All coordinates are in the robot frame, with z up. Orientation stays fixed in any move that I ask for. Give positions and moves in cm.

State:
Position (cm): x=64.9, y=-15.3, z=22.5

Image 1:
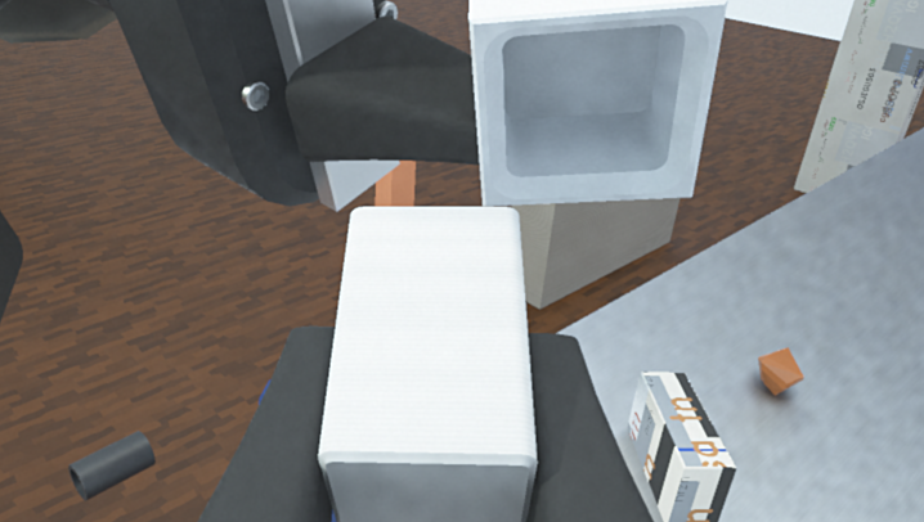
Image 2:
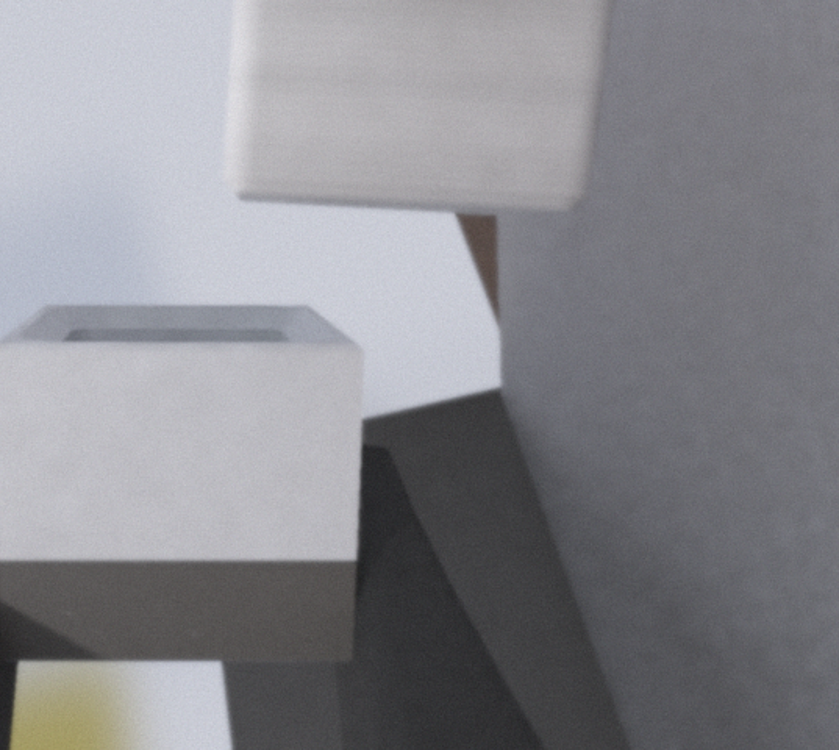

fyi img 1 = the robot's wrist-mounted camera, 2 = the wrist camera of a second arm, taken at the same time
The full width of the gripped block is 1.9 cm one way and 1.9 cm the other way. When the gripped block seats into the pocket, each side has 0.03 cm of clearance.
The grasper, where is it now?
x=64.9, y=-15.3, z=22.5
